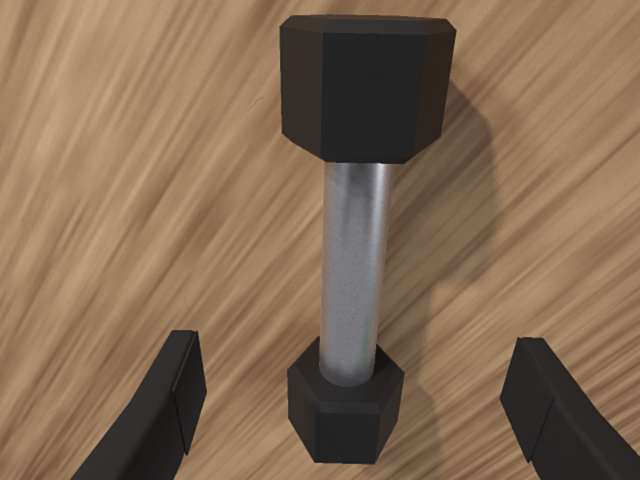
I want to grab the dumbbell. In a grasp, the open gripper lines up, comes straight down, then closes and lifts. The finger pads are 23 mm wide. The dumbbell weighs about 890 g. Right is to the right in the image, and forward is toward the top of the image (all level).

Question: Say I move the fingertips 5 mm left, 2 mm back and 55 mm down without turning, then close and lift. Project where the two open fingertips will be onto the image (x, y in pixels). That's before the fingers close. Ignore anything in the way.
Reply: (224, 266) and (442, 270)

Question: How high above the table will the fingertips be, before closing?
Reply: 20 mm

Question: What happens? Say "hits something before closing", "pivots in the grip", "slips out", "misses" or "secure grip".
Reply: secure grip

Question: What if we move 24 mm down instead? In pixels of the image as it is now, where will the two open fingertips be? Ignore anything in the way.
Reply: (220, 309) and (481, 315)

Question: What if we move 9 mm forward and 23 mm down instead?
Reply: (217, 288) and (487, 293)

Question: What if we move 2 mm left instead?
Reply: (197, 362) and (502, 369)
